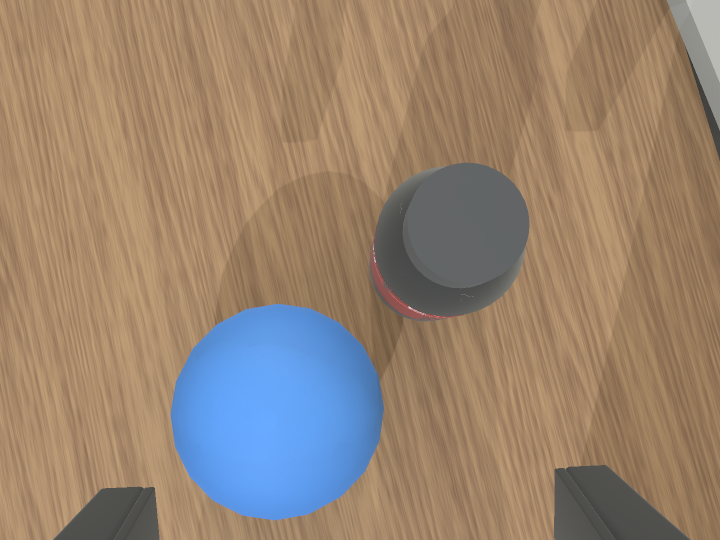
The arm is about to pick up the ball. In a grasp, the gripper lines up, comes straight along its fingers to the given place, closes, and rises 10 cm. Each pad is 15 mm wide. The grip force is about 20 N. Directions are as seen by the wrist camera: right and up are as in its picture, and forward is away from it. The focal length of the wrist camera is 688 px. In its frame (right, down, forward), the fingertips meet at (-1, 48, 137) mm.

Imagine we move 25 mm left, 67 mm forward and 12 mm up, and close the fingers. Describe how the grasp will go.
It's held firmly, and lifts cleanly.

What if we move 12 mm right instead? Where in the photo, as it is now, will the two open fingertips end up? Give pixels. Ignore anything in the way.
(220, 523) and (614, 504)

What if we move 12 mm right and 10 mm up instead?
(220, 472) and (614, 453)

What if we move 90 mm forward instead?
(238, 421) and (477, 410)
